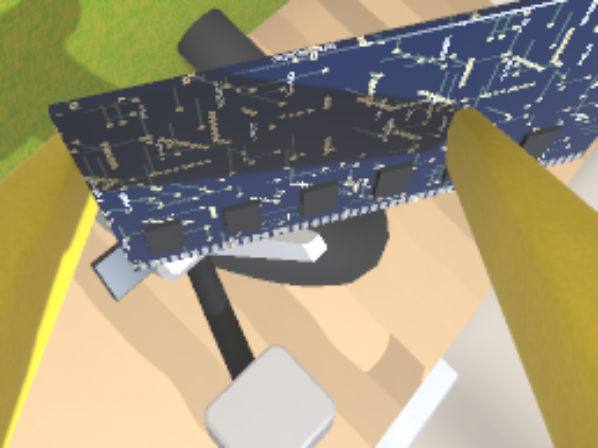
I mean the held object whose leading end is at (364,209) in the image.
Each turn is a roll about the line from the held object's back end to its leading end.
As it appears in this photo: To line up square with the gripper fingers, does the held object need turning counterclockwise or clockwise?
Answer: Clockwise
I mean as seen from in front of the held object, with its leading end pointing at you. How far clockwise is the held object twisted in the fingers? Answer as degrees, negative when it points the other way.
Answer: +15
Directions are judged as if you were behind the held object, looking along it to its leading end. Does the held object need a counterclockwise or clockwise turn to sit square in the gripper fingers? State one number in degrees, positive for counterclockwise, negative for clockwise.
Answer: -15
